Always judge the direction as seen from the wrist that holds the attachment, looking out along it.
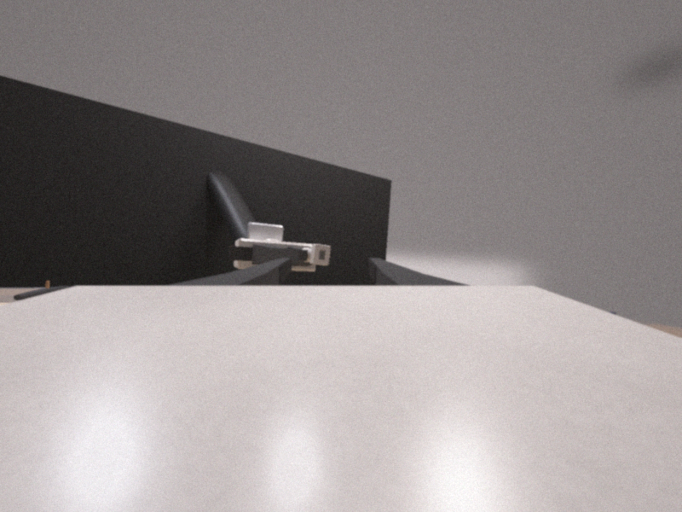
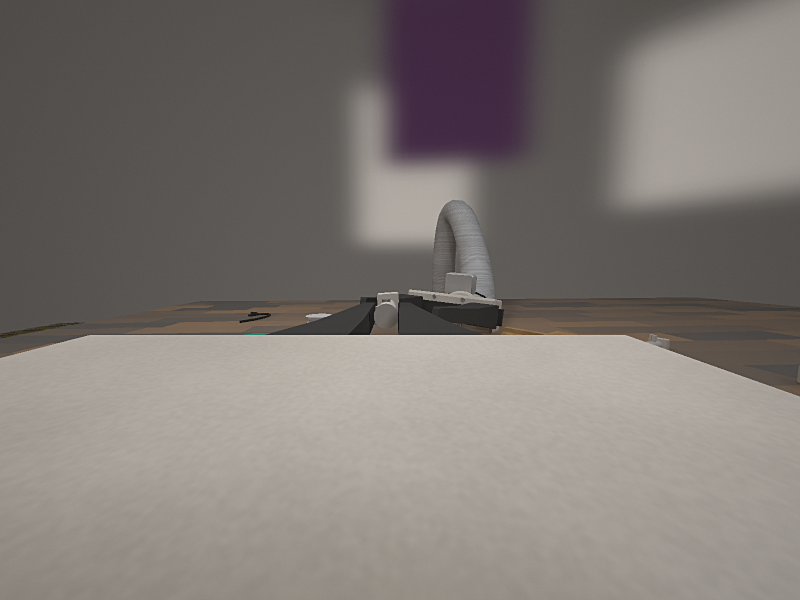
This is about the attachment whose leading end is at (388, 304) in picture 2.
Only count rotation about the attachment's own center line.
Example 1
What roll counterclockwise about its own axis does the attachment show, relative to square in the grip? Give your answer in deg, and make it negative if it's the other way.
4.0
